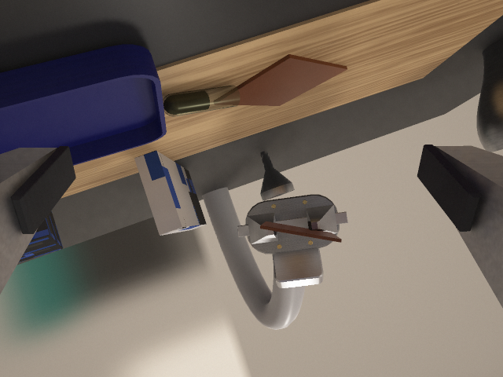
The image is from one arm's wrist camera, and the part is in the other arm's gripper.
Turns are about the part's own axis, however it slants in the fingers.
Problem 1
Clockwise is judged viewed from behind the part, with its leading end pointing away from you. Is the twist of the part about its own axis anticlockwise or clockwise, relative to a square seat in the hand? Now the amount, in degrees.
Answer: anticlockwise, 17.2°
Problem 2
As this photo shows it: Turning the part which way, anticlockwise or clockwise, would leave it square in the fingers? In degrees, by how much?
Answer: anticlockwise, 17.2°
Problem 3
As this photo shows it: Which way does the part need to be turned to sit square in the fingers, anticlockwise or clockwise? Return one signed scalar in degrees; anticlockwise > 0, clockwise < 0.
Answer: 17.2
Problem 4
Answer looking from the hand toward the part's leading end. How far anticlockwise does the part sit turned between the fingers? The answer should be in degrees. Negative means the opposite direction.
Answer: 17.2
